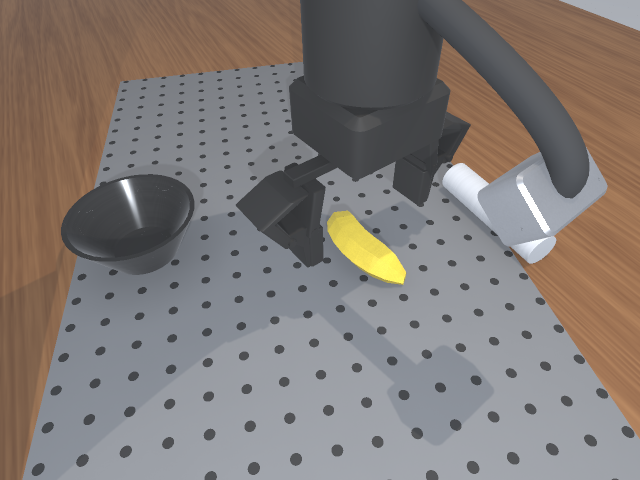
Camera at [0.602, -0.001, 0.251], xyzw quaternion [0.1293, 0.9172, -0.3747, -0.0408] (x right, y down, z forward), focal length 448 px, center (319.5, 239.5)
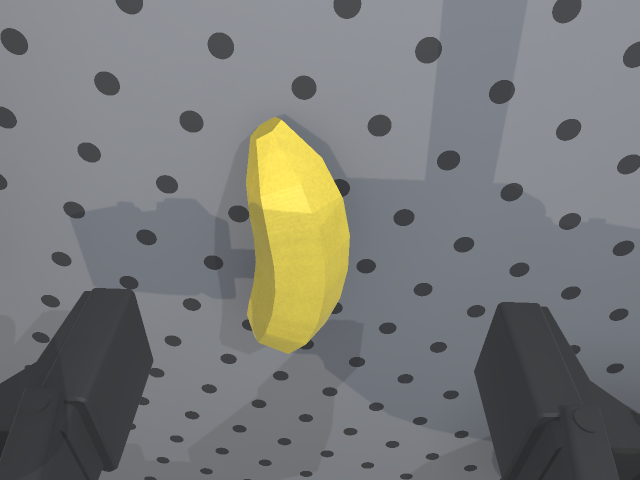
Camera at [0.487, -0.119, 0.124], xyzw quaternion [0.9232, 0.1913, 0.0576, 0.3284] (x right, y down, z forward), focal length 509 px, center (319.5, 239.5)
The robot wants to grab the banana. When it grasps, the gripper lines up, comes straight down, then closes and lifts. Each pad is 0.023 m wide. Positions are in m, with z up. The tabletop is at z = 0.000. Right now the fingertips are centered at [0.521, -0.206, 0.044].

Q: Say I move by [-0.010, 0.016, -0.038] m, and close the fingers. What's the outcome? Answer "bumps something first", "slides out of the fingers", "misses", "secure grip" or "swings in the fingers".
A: secure grip

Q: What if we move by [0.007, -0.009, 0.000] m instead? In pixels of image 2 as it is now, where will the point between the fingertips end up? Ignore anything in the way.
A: [326, 362]

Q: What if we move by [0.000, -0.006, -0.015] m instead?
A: [308, 304]
